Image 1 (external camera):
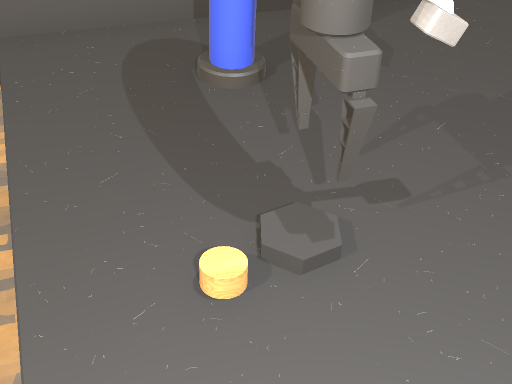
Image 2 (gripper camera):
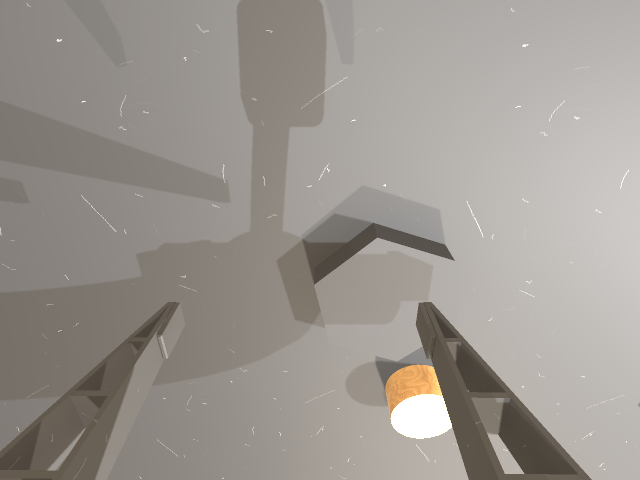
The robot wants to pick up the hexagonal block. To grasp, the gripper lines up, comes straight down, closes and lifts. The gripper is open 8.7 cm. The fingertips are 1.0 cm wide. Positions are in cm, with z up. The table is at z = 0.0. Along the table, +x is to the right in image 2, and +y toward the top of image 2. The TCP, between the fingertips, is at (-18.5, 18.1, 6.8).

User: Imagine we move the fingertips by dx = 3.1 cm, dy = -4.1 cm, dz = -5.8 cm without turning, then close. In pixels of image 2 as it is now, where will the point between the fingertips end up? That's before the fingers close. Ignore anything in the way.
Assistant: (363, 305)

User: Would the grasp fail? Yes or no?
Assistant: Yes

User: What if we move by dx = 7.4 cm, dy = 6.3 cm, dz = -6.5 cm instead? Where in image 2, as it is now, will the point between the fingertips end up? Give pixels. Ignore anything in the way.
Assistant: (471, 108)

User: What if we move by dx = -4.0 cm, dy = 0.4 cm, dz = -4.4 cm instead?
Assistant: (220, 246)

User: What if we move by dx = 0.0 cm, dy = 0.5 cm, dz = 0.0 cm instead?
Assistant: (299, 302)

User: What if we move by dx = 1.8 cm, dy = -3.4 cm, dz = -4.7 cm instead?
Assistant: (340, 307)

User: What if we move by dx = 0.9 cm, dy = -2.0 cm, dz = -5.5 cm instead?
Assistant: (323, 276)

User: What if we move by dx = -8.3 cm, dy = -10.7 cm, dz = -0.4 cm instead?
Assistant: (146, 469)

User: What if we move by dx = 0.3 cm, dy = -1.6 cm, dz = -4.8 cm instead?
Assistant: (312, 278)
